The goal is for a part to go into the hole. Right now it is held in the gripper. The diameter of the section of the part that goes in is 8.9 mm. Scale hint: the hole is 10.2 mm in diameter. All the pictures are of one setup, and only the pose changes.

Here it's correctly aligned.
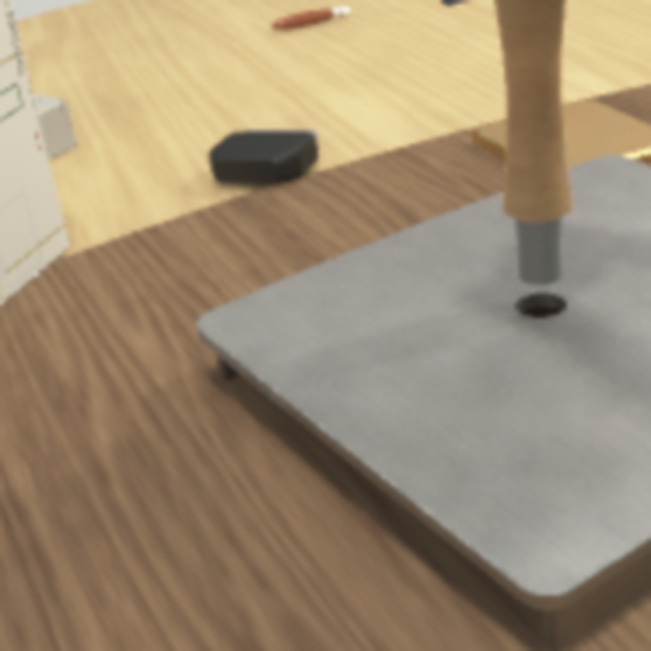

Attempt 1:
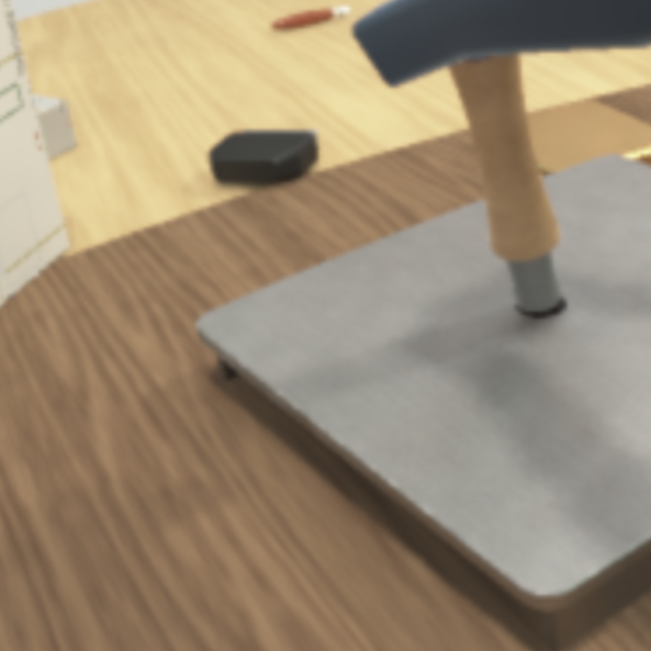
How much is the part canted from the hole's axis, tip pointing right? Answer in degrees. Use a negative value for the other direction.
8
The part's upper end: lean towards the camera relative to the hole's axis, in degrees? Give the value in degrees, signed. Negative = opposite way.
11
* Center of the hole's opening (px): [541, 305]
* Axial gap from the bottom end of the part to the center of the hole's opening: 3.0 mm

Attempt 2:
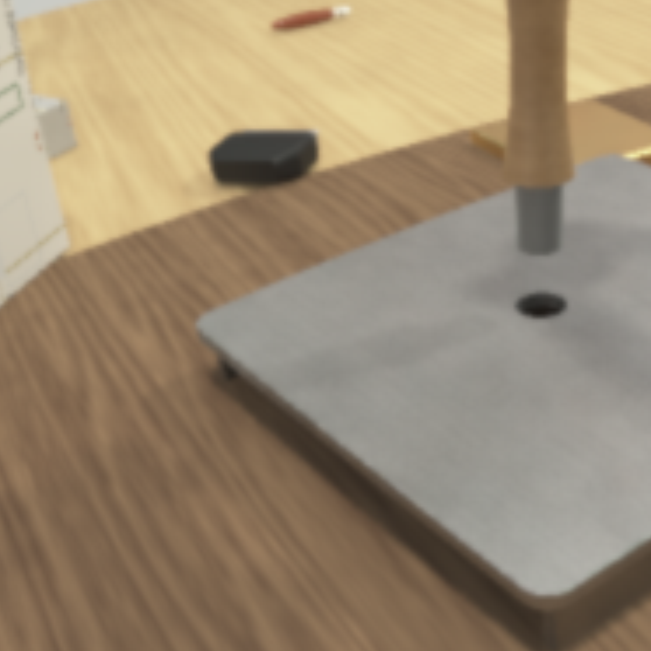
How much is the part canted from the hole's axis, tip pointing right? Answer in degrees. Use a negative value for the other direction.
-2
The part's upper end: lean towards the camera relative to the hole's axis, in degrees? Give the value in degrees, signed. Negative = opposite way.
-2
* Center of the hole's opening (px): [541, 305]
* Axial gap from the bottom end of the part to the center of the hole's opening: 13.7 mm

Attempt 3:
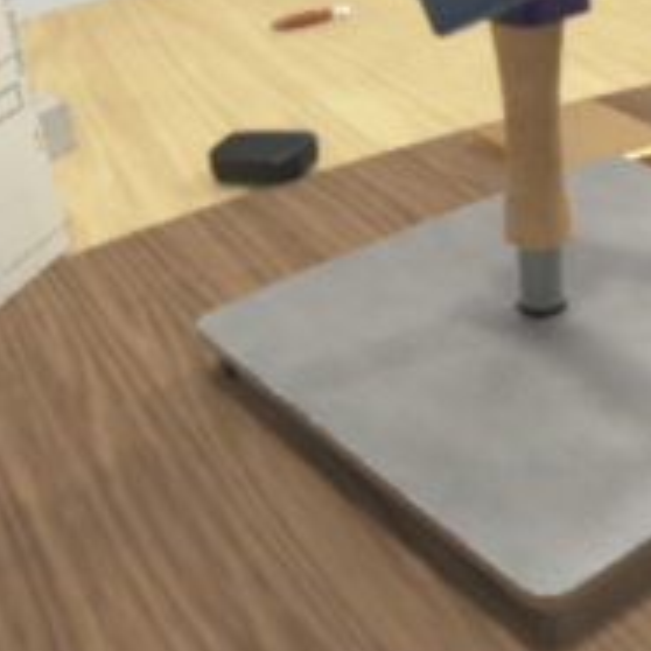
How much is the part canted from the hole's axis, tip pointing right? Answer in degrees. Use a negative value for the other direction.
1
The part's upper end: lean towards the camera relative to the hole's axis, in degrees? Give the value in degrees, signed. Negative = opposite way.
3
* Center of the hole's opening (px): [541, 305]
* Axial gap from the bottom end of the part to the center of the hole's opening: 2.5 mm

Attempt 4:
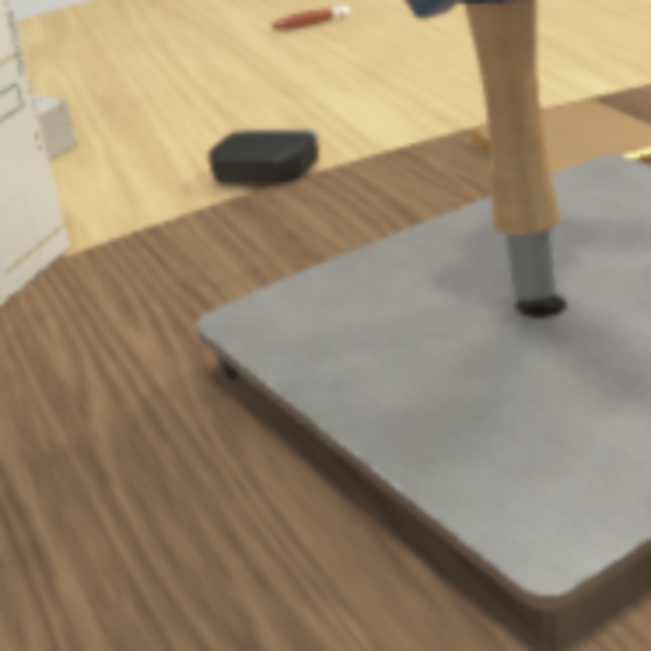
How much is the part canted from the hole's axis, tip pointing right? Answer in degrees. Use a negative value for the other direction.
4
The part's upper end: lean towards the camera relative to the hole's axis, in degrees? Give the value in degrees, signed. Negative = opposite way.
-6
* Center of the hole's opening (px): [541, 305]
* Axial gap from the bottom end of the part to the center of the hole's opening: 2.7 mm

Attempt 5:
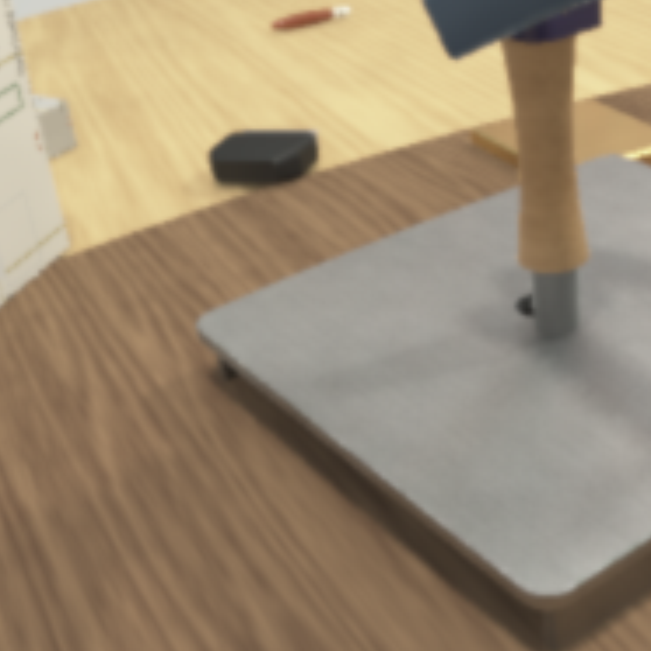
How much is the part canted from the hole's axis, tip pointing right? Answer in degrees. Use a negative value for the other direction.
2
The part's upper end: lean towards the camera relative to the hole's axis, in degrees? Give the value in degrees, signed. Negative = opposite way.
0
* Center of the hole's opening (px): [541, 305]
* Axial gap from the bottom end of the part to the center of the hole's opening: 0.3 mm

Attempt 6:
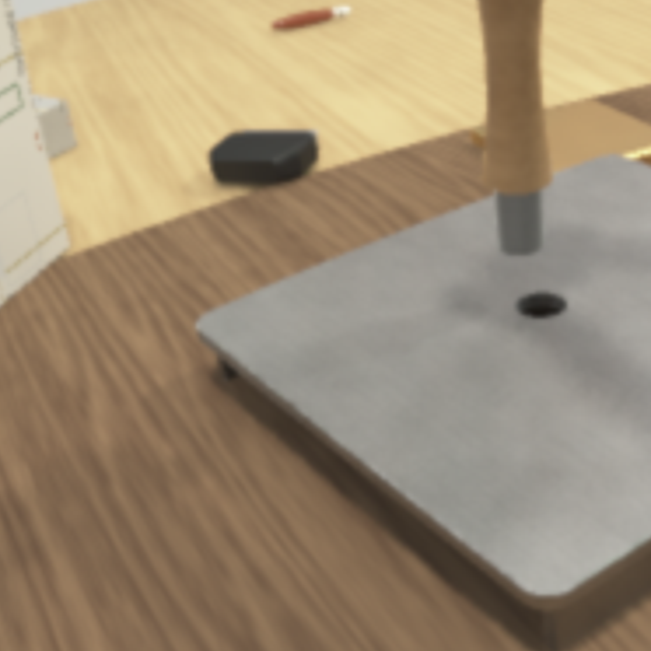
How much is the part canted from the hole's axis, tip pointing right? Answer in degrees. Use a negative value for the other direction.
0
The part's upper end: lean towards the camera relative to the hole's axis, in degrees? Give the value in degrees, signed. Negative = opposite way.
4
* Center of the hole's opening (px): [541, 305]
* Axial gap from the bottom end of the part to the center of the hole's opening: 11.8 mm

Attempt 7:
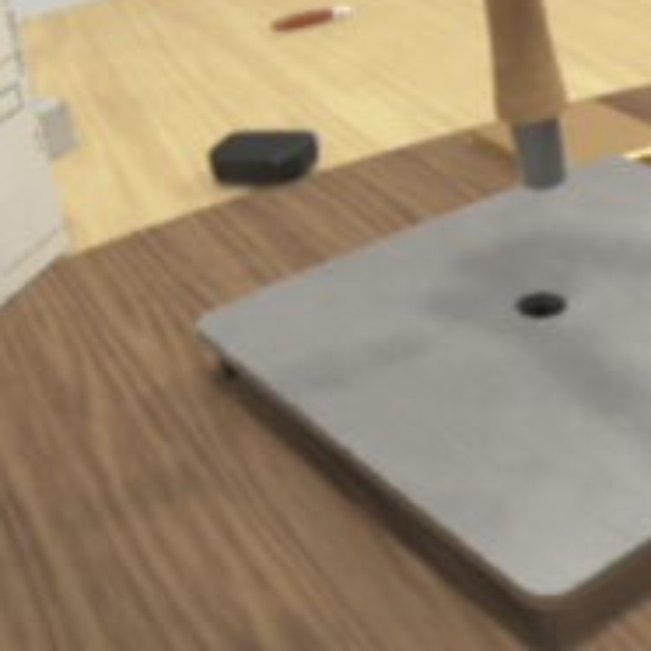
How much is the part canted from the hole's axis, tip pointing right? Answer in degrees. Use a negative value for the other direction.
7
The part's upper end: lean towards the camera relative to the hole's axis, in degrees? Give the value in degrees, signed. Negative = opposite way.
4
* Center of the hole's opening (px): [541, 305]
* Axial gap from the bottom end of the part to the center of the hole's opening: 27.2 mm
